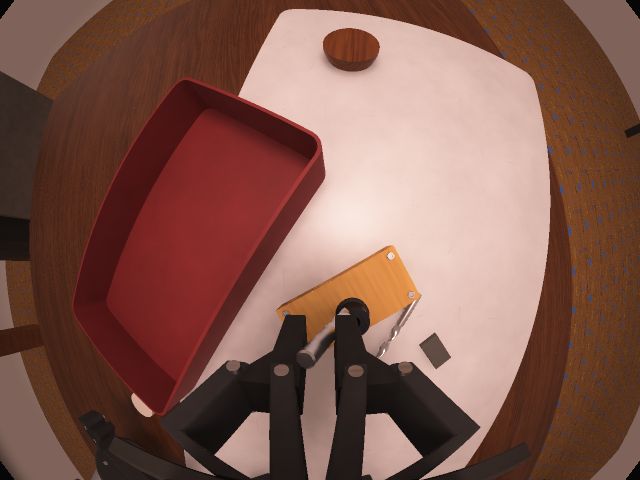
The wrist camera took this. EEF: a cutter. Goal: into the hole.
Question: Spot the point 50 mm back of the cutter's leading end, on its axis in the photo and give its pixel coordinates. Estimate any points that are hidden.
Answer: (321, 342)

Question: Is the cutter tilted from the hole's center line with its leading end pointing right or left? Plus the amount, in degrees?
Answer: right, 13.0 degrees

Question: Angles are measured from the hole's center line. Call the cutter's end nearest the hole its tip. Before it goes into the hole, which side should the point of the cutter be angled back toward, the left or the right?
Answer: It should be angled back toward the left.

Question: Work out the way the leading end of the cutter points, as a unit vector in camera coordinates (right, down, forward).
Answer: [0.30, 0.06, 0.95]

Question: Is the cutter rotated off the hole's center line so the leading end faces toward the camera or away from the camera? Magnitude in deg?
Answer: away, 3.7 degrees

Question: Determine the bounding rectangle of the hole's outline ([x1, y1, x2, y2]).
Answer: [348, 317, 360, 328]

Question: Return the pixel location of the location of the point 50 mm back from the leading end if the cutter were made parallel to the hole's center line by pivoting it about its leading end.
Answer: (352, 345)

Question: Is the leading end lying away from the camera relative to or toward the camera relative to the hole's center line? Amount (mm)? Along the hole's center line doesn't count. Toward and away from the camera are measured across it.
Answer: toward, 8.8 mm

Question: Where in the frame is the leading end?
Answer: (346, 312)

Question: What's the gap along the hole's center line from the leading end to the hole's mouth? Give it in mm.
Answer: 5.8 mm

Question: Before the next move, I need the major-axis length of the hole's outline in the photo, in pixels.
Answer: 12 px

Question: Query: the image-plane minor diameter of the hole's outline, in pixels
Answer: 11 px

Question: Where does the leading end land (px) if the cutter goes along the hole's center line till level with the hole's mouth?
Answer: (346, 310)

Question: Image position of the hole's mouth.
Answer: (354, 322)
